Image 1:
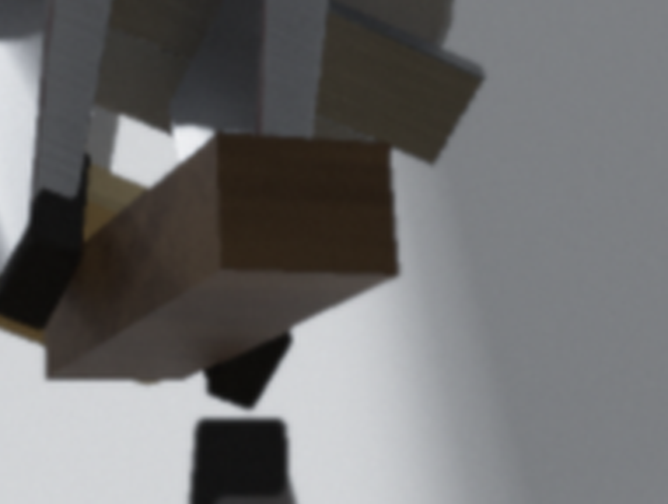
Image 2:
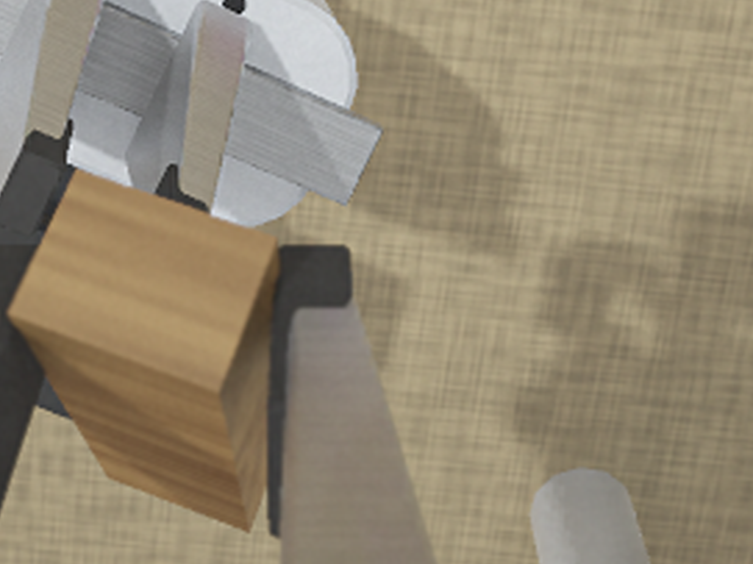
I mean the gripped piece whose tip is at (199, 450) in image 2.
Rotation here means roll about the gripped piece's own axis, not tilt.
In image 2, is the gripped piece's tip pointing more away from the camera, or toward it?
away

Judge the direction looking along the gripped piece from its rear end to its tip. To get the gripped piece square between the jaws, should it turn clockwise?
no
